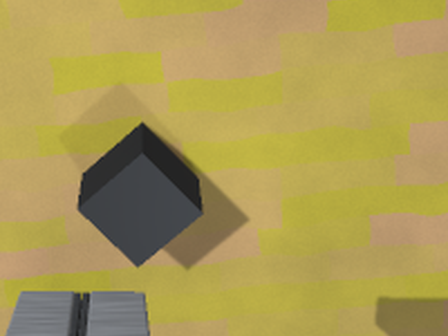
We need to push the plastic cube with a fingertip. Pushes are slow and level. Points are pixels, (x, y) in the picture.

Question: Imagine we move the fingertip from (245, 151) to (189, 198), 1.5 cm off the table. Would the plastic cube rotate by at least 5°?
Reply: Yes
